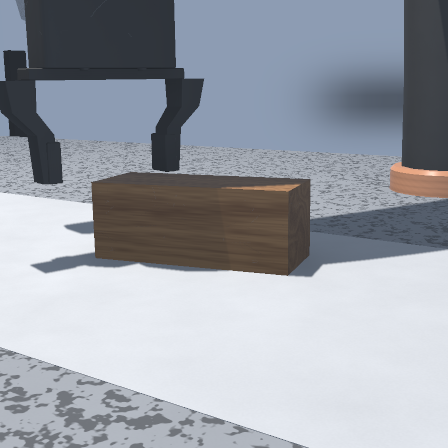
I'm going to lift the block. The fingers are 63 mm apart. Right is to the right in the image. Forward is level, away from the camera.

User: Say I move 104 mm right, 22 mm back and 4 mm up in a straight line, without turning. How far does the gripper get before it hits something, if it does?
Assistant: All the way
